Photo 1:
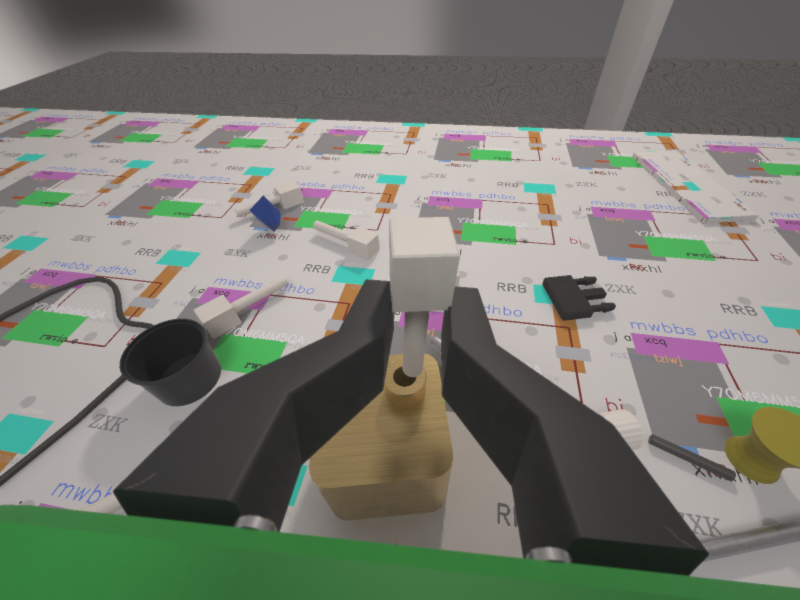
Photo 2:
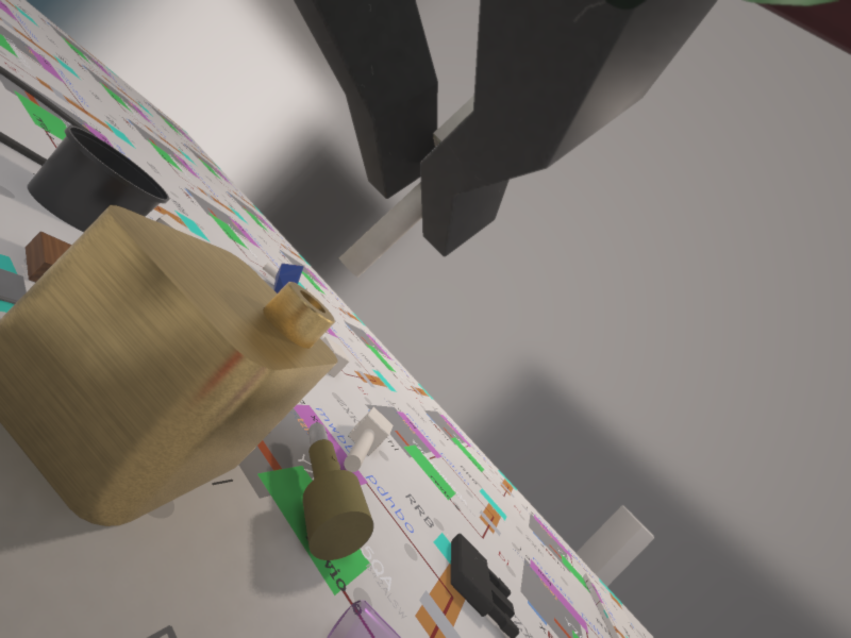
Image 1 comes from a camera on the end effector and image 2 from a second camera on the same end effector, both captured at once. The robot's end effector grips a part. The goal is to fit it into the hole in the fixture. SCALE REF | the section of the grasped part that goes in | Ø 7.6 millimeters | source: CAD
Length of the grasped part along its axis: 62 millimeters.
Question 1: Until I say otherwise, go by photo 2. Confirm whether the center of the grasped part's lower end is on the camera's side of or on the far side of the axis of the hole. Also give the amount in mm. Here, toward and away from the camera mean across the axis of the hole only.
Camera's side, 6.9 mm
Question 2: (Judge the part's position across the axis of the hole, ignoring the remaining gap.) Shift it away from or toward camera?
Away
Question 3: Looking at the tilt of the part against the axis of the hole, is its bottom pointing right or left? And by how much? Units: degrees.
Left, 3°
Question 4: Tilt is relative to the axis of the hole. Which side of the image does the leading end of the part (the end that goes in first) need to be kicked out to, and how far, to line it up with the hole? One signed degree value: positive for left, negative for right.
-3°
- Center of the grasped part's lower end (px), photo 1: (412, 368)
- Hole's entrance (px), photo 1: (404, 376)
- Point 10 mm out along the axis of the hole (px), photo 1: (404, 362)
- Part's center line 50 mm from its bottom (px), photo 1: (420, 269)
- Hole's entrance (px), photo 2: (313, 301)
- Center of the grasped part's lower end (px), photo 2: (348, 267)
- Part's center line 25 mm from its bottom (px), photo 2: (412, 208)
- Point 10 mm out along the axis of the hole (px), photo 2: (336, 278)
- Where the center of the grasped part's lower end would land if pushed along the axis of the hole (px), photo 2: (311, 306)
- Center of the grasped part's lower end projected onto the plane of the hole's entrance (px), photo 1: (413, 389)
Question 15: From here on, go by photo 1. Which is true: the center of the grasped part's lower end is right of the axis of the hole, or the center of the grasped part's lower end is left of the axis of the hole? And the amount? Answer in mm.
Right, 3.3 mm
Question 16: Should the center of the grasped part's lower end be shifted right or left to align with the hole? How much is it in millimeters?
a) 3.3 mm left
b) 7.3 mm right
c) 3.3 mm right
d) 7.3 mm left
a
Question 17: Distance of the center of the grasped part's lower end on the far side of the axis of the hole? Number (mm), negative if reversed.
-6.1
